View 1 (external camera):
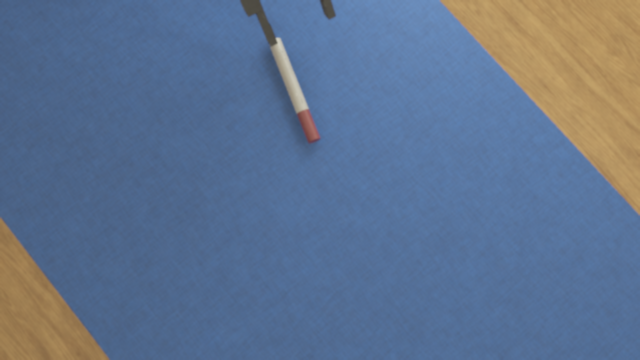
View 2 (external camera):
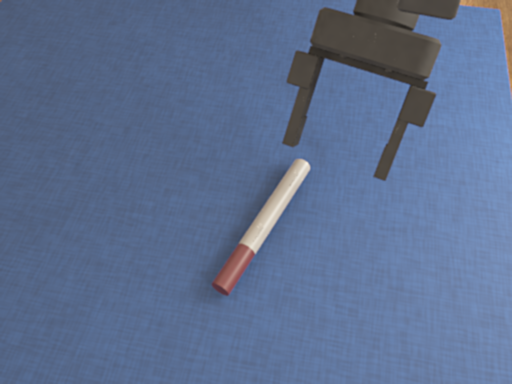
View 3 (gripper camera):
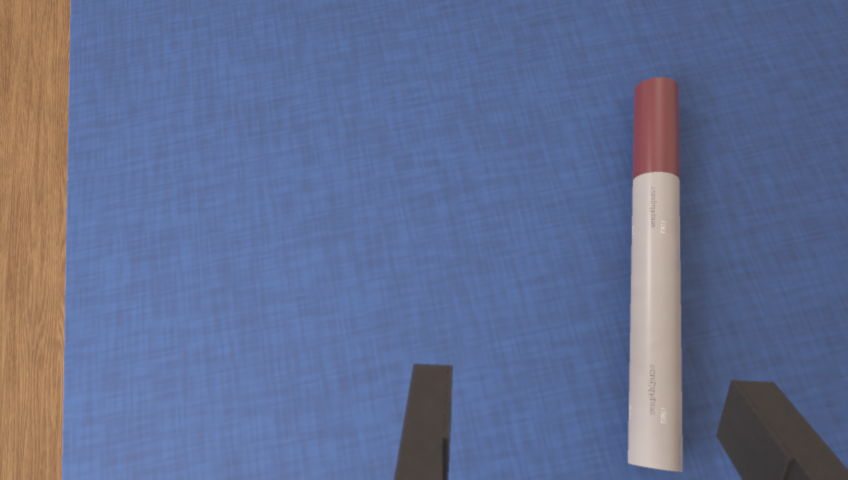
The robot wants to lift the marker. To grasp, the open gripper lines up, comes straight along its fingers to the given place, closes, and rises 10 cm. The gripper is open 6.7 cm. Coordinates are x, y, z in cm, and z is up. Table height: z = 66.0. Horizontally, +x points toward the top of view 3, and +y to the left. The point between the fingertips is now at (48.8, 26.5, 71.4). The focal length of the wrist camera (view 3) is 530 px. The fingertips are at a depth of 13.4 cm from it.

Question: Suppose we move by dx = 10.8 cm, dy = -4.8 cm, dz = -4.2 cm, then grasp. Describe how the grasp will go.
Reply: It's held firmly, and lifts cleanly.

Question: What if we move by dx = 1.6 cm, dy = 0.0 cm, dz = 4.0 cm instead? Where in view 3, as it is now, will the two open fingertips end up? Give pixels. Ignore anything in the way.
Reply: (448, 301) and (810, 316)

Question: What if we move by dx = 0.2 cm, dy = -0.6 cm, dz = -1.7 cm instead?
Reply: (472, 386) and (713, 399)
